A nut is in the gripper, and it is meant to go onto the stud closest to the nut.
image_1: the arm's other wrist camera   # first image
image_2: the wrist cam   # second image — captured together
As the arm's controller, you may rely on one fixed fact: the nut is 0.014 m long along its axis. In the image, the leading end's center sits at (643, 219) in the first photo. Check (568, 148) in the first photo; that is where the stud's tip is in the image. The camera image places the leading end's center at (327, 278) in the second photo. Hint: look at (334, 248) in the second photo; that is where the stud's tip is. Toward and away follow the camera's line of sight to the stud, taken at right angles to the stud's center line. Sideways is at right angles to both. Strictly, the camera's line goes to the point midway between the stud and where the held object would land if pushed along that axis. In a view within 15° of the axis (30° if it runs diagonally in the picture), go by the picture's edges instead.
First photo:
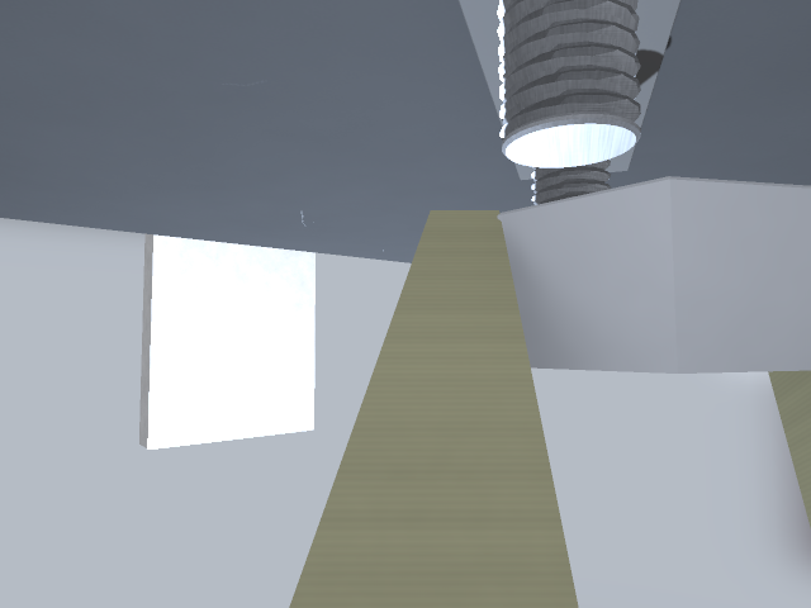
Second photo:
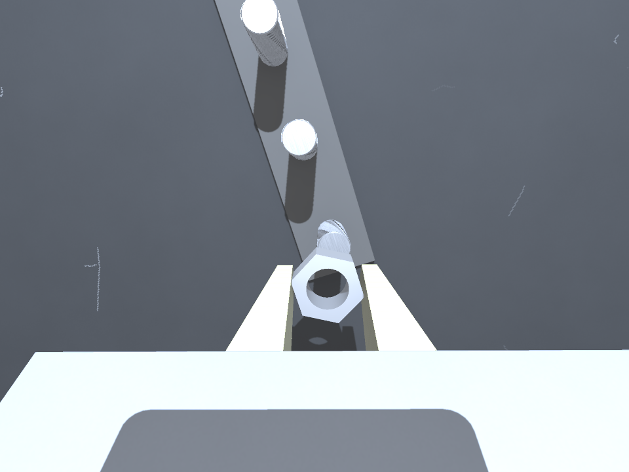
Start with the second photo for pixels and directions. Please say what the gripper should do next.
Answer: Shift the nut 3 mm right and 11 mm up in the image. Then push it straight on.
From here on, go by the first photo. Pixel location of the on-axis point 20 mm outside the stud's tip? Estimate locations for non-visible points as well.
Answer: (572, 320)
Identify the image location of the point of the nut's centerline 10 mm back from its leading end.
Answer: (647, 325)
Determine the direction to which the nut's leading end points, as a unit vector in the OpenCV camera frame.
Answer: [-0.01, -1.00, 0.06]
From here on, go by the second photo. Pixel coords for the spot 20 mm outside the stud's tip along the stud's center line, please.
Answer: (336, 259)
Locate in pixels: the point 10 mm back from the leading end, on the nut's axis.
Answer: (327, 286)
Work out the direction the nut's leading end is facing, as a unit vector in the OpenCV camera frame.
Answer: [0.02, -0.17, 0.98]
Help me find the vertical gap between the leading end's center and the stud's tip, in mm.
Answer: 11 mm
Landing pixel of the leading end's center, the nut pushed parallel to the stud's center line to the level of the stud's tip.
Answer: (326, 271)
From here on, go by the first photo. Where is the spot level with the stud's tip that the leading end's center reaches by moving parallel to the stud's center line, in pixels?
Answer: (640, 107)
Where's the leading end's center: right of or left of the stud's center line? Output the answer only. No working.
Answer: right
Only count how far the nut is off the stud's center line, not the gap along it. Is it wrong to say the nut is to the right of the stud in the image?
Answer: No
